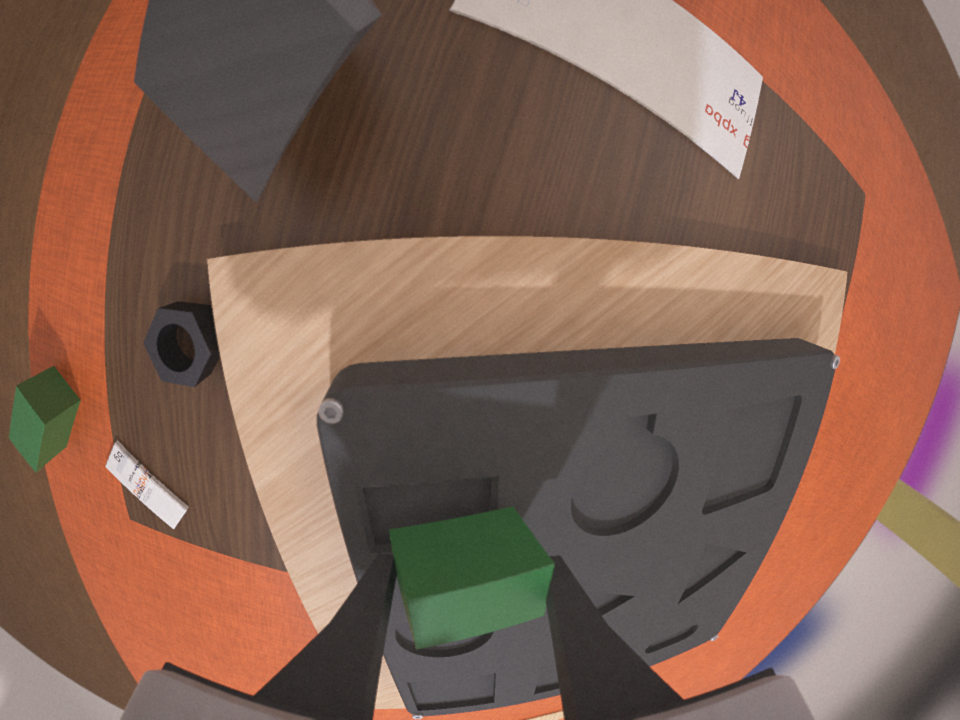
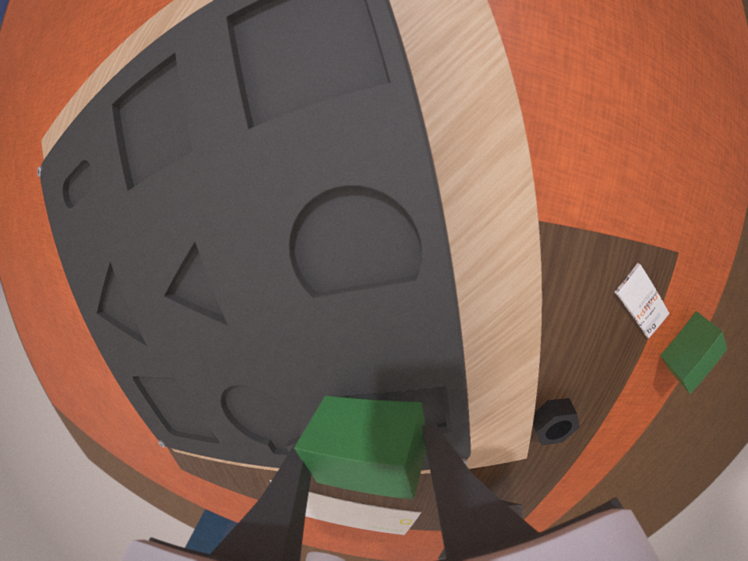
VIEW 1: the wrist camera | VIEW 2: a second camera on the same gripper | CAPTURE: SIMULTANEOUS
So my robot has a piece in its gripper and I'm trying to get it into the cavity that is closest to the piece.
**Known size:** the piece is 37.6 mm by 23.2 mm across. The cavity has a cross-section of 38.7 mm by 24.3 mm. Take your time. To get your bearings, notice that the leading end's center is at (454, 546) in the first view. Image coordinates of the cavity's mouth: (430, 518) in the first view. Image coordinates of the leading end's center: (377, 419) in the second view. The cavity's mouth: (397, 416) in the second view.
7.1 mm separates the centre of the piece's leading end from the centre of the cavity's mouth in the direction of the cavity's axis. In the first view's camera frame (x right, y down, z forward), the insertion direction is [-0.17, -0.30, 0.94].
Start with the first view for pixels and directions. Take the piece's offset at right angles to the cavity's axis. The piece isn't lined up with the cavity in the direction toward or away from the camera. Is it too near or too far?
Too far
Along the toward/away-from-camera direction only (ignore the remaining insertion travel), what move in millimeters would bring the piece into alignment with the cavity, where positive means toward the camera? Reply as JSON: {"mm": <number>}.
{"mm": 6.6}
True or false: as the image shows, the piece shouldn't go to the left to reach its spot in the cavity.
False
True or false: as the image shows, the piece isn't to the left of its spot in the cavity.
True
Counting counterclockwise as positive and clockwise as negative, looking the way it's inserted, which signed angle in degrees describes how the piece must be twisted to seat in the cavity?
2°
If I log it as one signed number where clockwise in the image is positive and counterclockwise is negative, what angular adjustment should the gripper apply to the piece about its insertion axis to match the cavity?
-2°
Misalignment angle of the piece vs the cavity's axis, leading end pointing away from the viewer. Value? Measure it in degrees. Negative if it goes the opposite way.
1
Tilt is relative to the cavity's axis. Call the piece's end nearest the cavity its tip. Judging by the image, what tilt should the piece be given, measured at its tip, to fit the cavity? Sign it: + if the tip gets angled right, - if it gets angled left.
10°
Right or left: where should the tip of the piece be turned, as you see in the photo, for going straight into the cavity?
right
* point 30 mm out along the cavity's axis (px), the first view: (438, 592)
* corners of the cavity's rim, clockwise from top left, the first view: (362, 491), (492, 481), (491, 539), (374, 548)
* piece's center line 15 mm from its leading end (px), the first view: (469, 580)
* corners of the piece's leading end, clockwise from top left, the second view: (325, 395), (421, 401), (428, 440), (341, 432)
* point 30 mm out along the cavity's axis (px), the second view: (390, 477)
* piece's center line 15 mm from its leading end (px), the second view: (365, 450)
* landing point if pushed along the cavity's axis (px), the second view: (379, 407)
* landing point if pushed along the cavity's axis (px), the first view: (451, 531)
